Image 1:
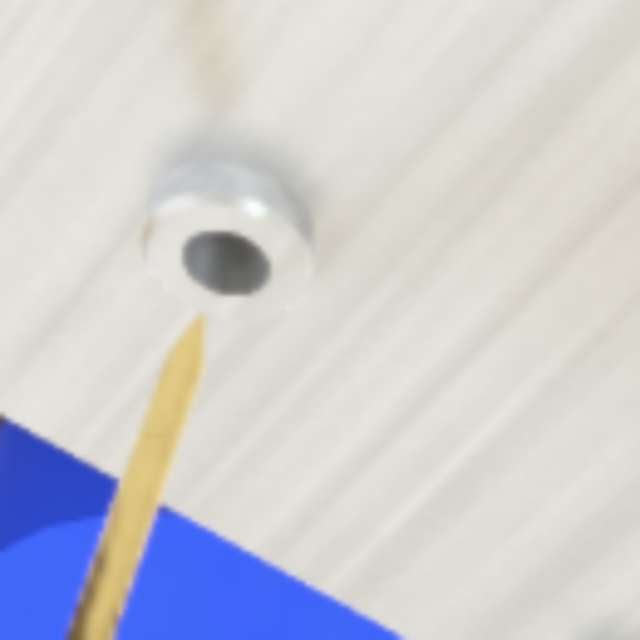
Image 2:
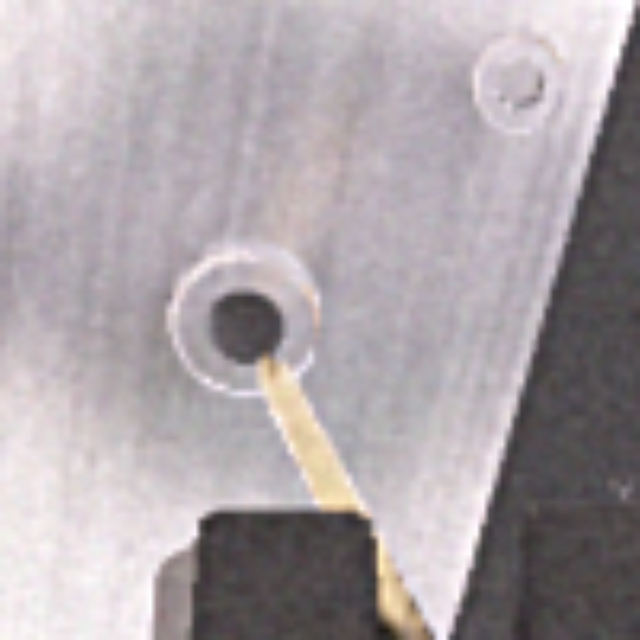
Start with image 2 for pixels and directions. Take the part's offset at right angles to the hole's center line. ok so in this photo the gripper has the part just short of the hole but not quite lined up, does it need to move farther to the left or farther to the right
farther to the left
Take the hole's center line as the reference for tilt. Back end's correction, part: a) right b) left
b
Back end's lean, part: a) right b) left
a
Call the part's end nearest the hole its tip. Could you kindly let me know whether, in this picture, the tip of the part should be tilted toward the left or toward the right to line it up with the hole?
The tip should be tilted toward the right.
